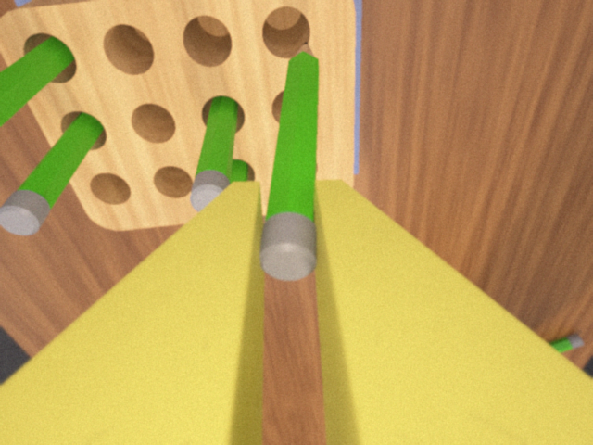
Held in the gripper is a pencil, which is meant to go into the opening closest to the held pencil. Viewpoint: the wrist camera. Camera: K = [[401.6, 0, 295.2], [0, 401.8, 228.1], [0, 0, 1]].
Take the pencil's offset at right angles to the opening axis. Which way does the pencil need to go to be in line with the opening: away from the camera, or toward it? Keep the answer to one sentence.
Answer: It needs to go toward the camera.
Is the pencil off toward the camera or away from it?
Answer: away
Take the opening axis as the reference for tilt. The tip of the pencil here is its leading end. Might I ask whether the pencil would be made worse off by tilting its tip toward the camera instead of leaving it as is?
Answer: Yes
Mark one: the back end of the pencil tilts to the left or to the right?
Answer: left
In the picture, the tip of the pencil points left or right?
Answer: right
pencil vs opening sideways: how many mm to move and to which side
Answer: 5.9 mm, left
